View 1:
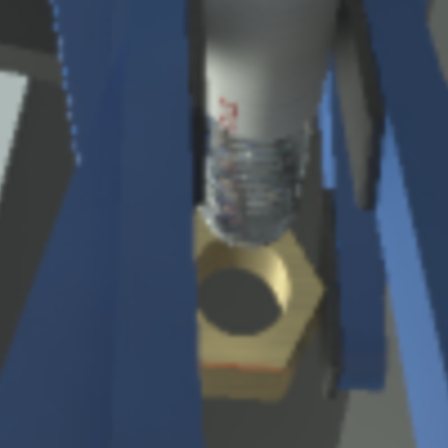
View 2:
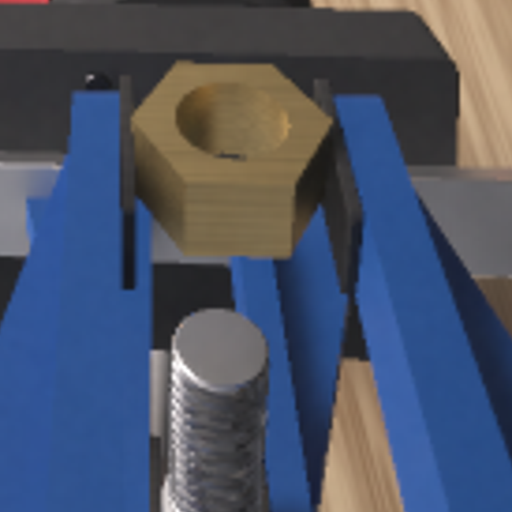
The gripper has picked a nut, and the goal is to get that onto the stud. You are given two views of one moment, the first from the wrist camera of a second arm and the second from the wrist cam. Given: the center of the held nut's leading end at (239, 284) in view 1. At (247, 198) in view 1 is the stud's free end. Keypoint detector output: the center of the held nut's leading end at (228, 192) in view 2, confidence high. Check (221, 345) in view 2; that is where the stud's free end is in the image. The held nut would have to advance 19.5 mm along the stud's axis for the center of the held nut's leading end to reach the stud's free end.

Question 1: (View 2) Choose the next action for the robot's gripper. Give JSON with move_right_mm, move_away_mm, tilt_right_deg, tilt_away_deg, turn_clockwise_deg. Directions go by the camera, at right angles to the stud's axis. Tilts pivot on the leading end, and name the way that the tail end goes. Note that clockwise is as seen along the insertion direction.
{"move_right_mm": -0.1, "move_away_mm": 0.0, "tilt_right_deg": 0, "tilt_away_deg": 1, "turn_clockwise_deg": 0}

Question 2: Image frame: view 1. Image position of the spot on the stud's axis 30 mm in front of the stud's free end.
(234, 325)

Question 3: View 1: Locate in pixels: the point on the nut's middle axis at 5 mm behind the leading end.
(237, 303)

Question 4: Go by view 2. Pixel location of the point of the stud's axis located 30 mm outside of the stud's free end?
(231, 100)

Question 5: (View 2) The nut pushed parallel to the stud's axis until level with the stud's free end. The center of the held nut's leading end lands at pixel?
(221, 346)

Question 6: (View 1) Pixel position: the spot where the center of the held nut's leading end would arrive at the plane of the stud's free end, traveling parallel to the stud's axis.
(248, 197)
